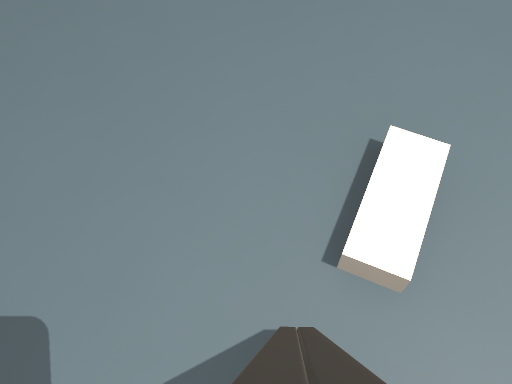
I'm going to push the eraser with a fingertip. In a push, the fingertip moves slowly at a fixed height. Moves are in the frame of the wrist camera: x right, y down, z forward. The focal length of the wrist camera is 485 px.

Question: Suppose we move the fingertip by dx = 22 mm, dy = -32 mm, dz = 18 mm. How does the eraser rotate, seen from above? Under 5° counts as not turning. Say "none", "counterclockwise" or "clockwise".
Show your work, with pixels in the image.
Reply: The push goes from (296, 349) to (357, 232).
In the image, it goes mostly up.
The center of mass is at (395, 204).
The push's line passes left of the center of mass.
Pushing up, left of the center of mass, turns it clockwise.
Answer: clockwise
